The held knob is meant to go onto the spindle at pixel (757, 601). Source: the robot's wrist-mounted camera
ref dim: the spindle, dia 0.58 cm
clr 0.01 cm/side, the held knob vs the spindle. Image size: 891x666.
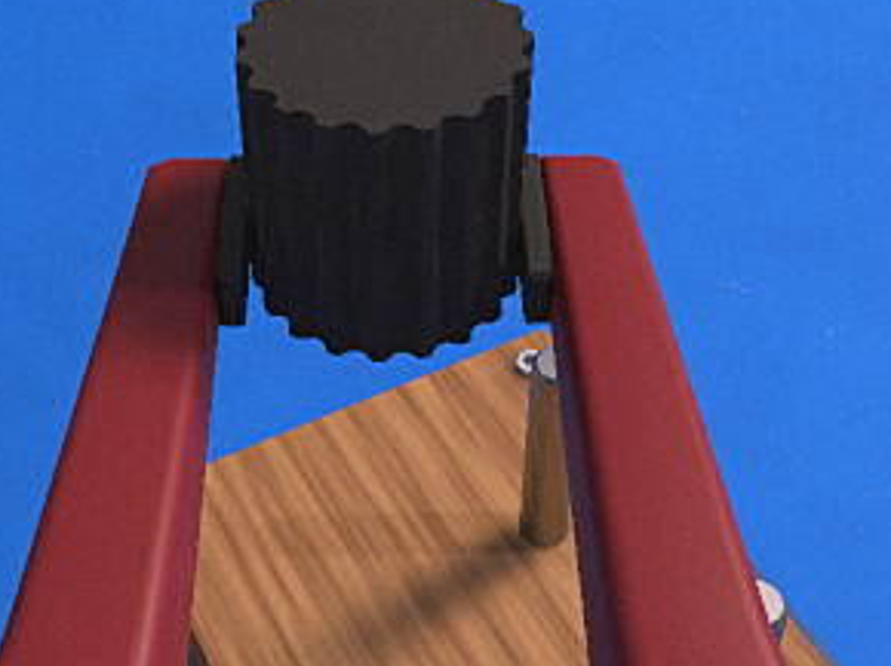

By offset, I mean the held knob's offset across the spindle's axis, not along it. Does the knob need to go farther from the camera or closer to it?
Closer to the camera, by 7 mm.

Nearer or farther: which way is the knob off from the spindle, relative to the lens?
Farther

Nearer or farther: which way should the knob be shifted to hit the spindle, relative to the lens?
Nearer

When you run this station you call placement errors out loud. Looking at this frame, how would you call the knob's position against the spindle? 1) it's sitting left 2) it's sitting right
1

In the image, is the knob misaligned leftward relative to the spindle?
Yes
